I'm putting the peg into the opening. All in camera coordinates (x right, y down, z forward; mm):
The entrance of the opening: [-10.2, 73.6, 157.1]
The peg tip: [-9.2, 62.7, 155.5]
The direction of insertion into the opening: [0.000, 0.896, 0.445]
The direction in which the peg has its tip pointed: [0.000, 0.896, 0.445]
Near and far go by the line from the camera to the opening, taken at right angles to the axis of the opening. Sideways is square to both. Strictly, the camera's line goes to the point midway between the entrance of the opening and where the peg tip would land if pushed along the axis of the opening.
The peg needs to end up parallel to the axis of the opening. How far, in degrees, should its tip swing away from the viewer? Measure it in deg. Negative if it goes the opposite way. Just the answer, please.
0

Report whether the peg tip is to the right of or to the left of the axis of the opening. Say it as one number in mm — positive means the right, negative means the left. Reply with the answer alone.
1.3

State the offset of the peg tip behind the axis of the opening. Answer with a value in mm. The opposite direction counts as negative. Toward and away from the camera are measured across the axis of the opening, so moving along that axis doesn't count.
3.3
